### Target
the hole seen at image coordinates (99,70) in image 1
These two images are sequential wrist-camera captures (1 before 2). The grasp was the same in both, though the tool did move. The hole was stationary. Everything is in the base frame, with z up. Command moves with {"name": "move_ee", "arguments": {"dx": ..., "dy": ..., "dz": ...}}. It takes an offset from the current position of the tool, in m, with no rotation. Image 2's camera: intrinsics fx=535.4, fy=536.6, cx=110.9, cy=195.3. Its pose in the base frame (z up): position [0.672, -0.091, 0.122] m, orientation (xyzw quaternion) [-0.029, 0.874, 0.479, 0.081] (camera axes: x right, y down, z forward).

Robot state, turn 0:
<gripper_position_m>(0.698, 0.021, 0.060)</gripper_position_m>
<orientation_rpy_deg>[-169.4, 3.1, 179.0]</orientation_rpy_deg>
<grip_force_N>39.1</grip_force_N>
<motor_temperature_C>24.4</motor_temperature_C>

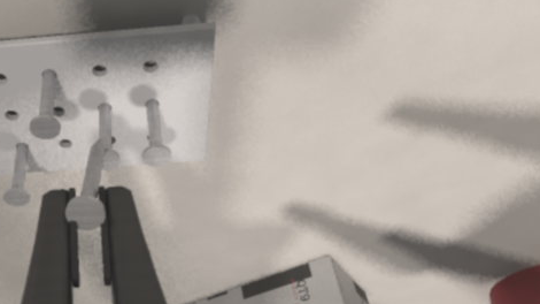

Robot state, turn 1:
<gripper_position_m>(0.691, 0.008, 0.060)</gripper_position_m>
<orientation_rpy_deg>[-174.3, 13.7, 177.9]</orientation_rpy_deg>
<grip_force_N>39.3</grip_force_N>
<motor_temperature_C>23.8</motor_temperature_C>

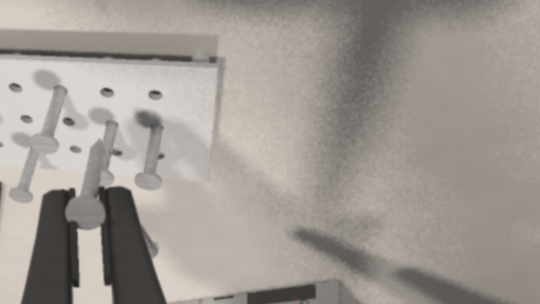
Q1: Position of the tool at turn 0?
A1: (0.698, 0.021, 0.060)
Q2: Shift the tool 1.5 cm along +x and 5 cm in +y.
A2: {"name": "move_ee", "arguments": {"dx": 0.015, "dy": 0.050, "dz": 0.000}}
